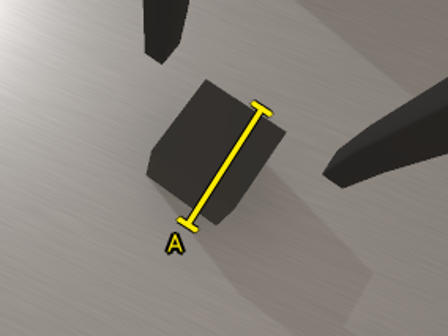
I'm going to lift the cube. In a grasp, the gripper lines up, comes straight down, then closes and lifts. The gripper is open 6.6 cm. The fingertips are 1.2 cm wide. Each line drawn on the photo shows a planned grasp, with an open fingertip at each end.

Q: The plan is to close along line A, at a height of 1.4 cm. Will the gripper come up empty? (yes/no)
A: no
